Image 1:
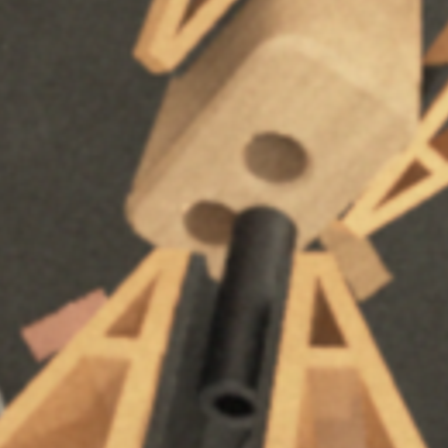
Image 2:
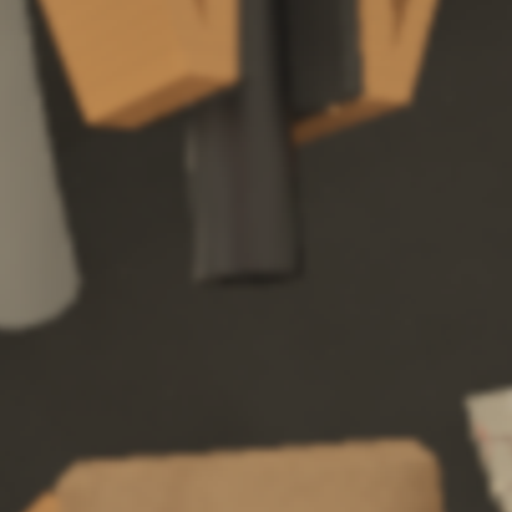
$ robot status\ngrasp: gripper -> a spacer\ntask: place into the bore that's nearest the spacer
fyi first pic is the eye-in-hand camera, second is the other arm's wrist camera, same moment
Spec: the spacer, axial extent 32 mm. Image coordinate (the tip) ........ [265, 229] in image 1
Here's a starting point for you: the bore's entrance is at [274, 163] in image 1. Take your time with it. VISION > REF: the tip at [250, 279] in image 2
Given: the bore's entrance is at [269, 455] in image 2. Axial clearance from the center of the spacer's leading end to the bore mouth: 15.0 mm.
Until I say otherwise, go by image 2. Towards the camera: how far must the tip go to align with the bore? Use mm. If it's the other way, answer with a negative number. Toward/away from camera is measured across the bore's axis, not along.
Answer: 0
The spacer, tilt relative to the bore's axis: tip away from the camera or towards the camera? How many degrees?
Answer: 0°
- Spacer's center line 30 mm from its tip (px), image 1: [235, 395]
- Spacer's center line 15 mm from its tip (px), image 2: [239, 108]
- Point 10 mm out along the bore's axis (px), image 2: [259, 337]
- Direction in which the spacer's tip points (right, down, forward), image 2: [0.11, 0.96, -0.26]
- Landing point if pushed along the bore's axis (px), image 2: [265, 455]
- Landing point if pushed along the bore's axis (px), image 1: [277, 163]
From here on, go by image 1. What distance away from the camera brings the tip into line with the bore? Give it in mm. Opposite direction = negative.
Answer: 0
